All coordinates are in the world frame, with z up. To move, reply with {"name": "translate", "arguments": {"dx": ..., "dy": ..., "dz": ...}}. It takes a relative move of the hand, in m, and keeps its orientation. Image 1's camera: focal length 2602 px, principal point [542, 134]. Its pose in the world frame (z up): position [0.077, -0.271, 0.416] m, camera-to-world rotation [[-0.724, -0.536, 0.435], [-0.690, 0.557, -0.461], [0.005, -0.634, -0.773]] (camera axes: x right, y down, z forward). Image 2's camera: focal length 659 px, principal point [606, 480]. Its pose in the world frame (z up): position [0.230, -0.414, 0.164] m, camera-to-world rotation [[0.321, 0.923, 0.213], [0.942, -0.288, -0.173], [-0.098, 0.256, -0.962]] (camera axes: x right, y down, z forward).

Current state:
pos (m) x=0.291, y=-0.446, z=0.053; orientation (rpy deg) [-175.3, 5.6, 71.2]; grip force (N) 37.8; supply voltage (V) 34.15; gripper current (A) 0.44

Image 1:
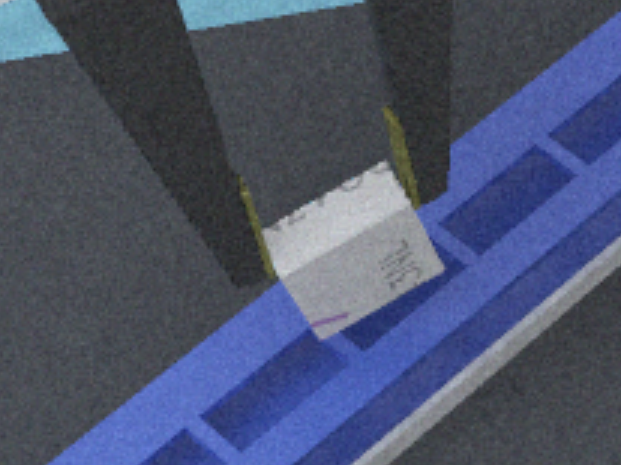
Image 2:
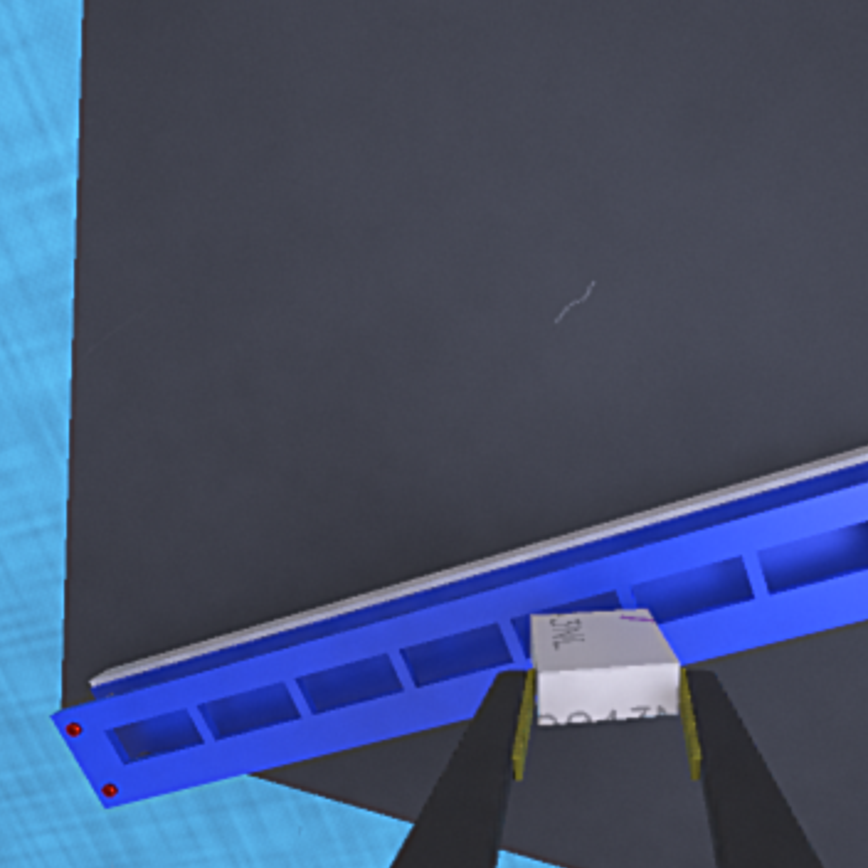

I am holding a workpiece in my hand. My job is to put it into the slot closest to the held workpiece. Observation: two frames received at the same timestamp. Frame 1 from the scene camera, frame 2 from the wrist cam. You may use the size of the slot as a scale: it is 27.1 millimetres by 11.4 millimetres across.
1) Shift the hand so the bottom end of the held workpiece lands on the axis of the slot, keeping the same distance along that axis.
{"name": "translate", "arguments": {"dx": 0.001, "dy": -0.007, "dz": 0.000}}

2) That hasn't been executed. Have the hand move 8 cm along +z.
{"name": "translate", "arguments": {"dx": 0.000, "dy": 0.000, "dz": 0.080}}

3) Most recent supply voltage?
34.15 V
